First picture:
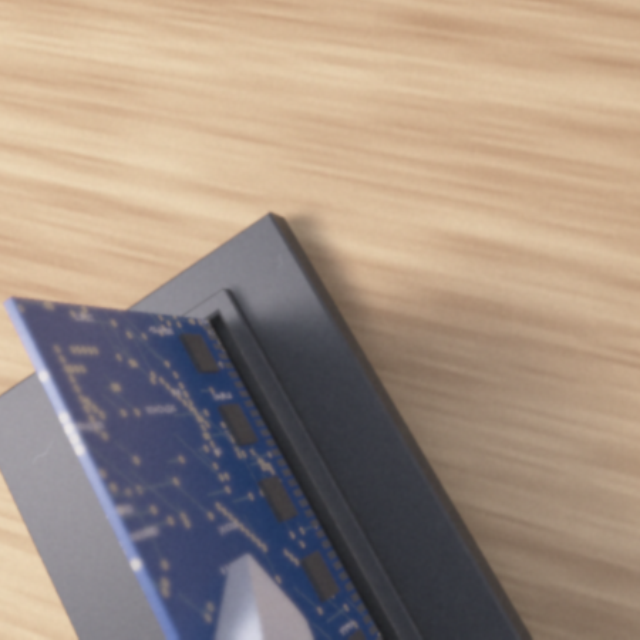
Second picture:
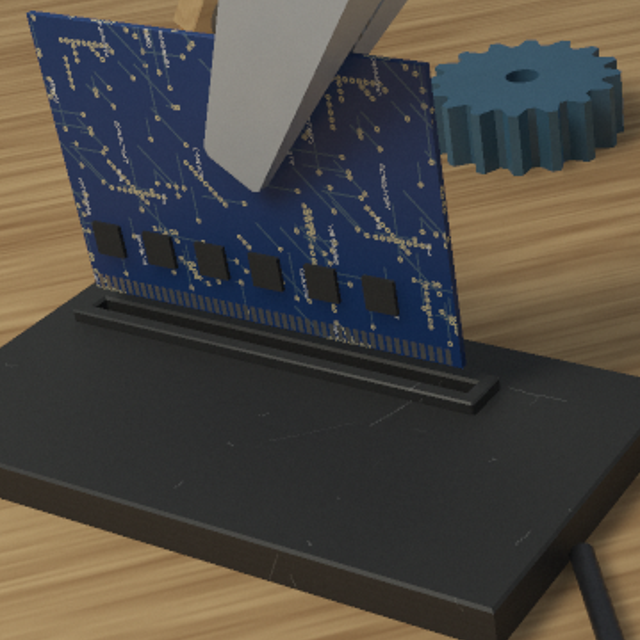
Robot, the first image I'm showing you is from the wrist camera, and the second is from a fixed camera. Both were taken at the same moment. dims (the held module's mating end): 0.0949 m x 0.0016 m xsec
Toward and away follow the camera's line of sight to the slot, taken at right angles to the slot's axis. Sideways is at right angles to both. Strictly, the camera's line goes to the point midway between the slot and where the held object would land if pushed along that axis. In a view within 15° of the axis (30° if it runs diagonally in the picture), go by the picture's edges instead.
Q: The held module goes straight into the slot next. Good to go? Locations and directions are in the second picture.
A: Yes. It's lined up and straight, so guide it straight in.
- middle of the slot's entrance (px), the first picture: (336,548)
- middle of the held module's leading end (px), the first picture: (330,552)
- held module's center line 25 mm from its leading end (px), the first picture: (282,578)
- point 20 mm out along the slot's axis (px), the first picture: (301,567)
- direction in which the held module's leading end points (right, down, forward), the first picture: [0.29, 0.14, 0.95]
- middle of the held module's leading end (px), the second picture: (271,324)
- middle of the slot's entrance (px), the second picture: (274,341)
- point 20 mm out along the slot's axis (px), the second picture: (258,258)
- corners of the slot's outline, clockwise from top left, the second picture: (96,305), (107,297), (473,381), (464,390)
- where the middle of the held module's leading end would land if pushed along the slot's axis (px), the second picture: (274,341)
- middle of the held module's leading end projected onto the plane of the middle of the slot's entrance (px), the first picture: (336,548)
